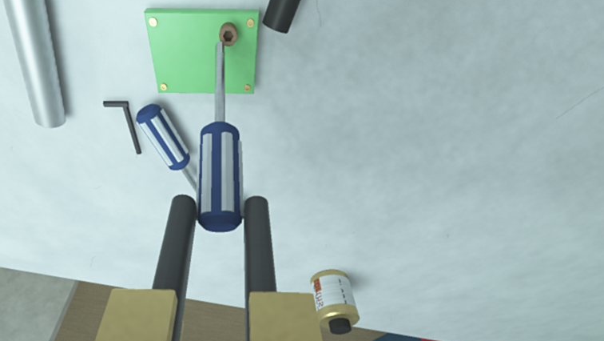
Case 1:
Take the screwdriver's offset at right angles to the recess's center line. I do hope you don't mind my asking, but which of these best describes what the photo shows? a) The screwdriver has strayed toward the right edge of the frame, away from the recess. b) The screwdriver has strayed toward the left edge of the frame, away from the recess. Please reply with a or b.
b
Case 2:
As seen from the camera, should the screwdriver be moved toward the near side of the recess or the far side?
near
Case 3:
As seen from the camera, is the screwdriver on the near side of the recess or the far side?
far
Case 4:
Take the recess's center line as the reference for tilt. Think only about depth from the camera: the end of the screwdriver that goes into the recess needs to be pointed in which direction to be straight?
Away from the camera
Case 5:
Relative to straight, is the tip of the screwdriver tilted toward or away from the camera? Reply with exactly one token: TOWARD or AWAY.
TOWARD
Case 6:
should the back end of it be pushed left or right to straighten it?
left
